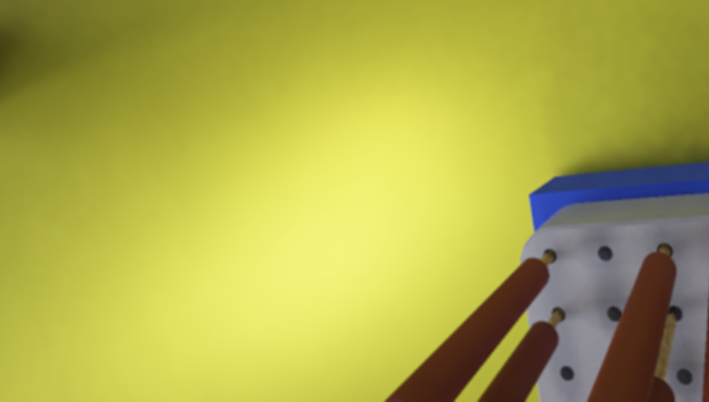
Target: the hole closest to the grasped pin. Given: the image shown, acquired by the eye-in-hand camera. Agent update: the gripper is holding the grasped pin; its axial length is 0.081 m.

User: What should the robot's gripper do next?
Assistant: It's lined up and straight, so slide it straight in.

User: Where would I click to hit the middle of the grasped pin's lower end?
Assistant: (672, 312)

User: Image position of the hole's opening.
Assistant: (674, 313)

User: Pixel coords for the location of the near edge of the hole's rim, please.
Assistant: (676, 305)

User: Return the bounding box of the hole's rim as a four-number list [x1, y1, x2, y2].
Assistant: [666, 305, 682, 321]

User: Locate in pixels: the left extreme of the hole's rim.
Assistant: (666, 310)

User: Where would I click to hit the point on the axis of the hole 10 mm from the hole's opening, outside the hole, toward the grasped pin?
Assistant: (670, 336)

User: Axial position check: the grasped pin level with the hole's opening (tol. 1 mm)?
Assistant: yes

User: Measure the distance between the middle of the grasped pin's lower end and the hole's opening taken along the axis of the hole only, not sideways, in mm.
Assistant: 0 mm

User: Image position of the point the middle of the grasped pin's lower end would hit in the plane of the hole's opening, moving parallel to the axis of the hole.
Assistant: (672, 312)
